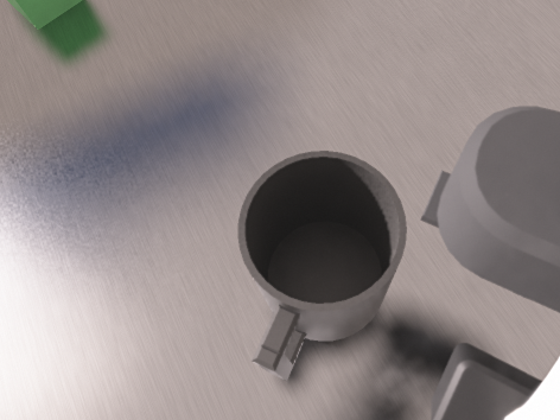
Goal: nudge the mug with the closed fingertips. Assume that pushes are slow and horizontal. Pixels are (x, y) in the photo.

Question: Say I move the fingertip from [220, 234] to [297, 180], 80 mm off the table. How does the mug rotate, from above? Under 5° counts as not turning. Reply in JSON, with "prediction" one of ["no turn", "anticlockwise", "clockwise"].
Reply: {"prediction": "clockwise"}
